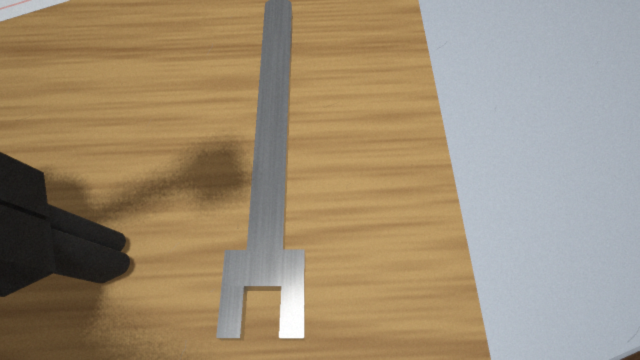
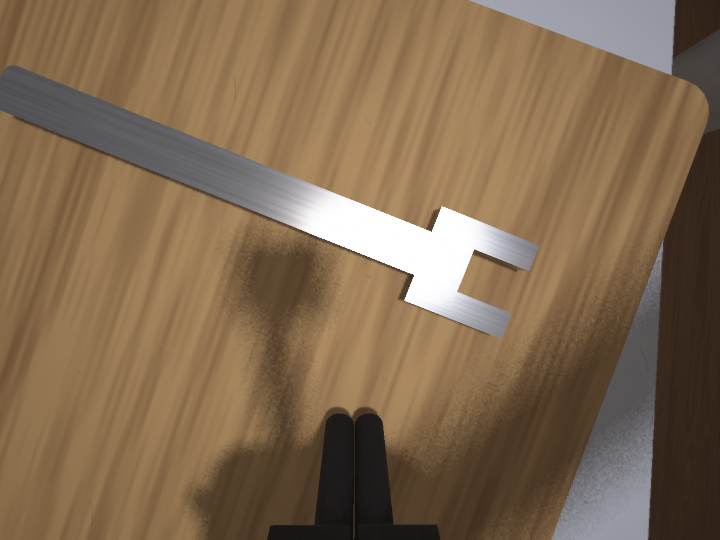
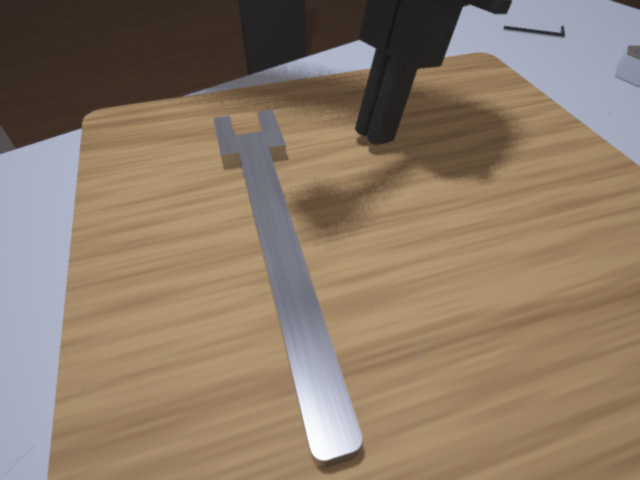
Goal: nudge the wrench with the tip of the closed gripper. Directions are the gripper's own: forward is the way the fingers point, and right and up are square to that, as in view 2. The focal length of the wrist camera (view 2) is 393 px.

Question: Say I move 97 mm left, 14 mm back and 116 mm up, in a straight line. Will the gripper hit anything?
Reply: No.
